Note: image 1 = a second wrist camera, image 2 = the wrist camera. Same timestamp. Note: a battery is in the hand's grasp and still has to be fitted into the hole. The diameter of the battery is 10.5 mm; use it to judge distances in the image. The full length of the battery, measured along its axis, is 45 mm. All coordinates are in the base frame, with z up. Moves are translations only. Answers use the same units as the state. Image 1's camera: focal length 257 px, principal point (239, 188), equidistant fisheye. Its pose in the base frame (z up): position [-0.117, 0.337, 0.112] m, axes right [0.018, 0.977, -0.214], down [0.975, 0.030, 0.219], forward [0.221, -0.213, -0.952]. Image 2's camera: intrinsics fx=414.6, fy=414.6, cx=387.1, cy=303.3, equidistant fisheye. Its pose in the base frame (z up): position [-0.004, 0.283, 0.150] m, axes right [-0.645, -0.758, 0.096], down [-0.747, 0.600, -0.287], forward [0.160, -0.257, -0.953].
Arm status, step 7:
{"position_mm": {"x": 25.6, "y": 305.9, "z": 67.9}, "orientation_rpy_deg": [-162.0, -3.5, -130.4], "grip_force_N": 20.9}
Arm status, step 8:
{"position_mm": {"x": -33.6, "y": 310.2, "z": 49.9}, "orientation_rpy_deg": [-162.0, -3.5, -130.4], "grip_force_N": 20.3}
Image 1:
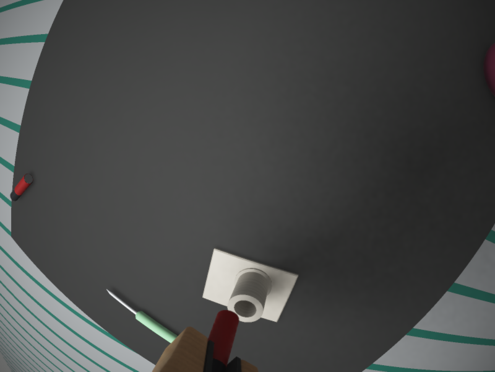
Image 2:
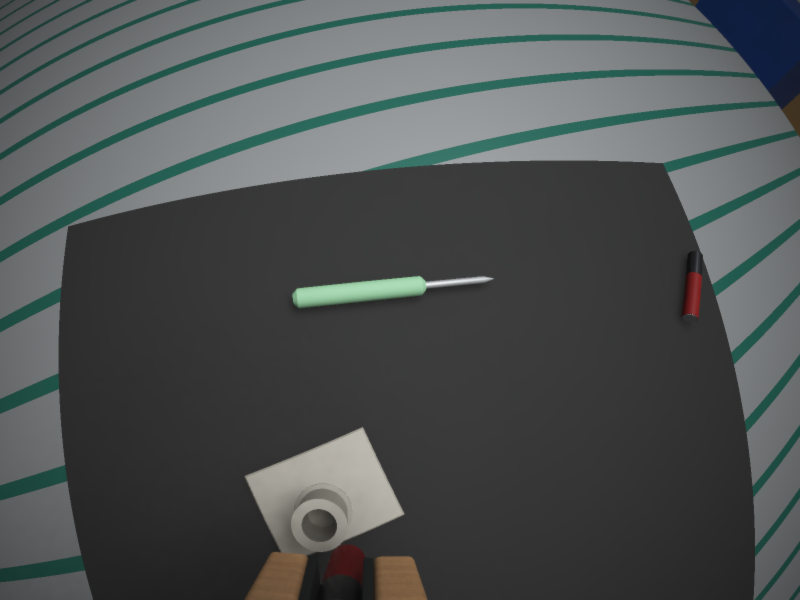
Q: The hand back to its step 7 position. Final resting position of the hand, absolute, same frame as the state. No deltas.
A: {"x": 25.6, "y": 305.9, "z": 67.9}
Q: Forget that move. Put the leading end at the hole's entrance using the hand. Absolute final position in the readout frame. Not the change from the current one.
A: {"x": -22.8, "y": 313.9, "z": 29.4}
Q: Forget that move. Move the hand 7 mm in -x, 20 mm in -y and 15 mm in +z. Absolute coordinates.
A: {"x": -40.6, "y": 290.2, "z": 64.9}
